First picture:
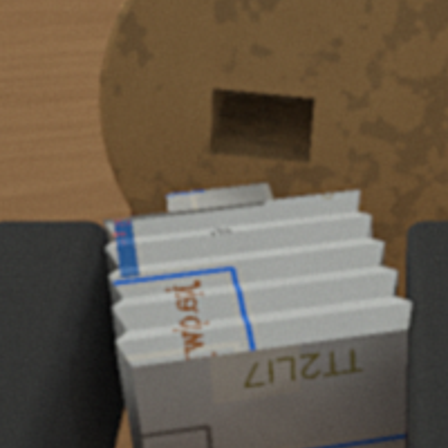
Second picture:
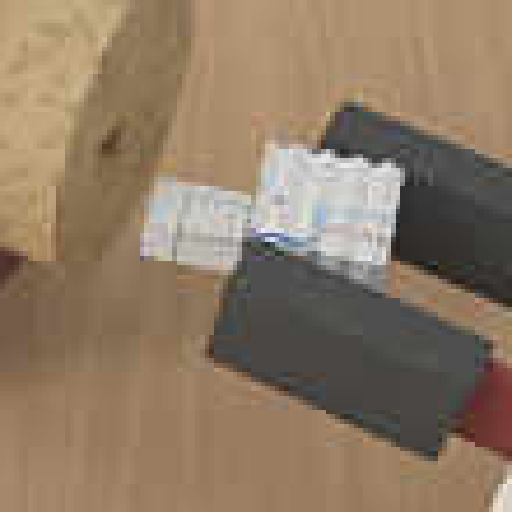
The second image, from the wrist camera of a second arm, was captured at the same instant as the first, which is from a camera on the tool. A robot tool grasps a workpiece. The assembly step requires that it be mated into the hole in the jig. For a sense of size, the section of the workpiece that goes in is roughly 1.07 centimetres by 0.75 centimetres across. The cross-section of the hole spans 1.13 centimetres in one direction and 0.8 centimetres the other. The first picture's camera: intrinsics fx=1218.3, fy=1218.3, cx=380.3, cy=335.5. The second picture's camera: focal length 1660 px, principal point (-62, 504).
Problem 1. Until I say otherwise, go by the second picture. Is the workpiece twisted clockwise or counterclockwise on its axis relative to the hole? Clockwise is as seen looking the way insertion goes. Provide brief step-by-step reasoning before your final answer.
Across its leading end, its midline runs from (146, 231) to (150, 199)
Matched to the hole, that would run from (145, 233) to (151, 198)
So it's rolled about 6° counterclockwise
So: counterclockwise
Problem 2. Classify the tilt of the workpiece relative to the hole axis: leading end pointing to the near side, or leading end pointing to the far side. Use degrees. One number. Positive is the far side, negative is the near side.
-10
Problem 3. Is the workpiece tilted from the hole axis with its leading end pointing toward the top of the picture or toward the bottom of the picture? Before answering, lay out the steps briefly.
Leading end at (148, 215)
30 mm back along its center line: (331, 252)
If it were straight, that would be at (320, 278)
The difference has a component of 28.1 px toward the top of the picture
At about 6.41 px/mm, that's 28.1 / 6.41 = 4.4 mm
Its back end leans asin(4.4 / 30) = 8° that way, so its leading end points toward the bottom of the picture
So: down
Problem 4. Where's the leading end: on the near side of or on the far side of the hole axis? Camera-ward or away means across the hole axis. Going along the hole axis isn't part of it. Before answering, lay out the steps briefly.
The second picture: leading end at (148, 215), hole at (108, 152)
The first picture: leading end at (219, 218), hole at (261, 126)
Let g be the gap along the axis, d the offset away from the second picture's camera, and s the offset downward in the second picture
s ≈ 7.3 mm
In the second picture it looks 9.8 mm out along the axis: 0.96 g + 0.29 d = 9.8
In the first picture it looks -2.8 mm across the axis (right is positive): 0.85 d - 0.52 s = -2.8
Solving: g = 9.9 mm, d = 1.2 mm
So: far side
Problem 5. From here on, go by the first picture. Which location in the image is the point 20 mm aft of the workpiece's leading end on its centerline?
(246, 320)
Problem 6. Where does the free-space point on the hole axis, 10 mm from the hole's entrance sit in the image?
(255, 167)
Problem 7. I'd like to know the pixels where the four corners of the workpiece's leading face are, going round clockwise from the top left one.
(169, 194), (264, 183), (268, 240), (175, 251)
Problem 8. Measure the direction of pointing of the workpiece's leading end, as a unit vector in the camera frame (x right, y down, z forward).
[-0.23, -0.56, 0.79]
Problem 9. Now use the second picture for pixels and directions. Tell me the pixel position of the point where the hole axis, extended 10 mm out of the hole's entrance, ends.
(163, 172)
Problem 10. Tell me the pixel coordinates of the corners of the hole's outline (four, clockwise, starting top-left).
(125, 115), (119, 155), (90, 189), (96, 149)
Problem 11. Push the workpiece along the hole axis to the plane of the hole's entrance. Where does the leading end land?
(94, 195)
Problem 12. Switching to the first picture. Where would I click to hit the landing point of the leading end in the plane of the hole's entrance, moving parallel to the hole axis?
(228, 175)
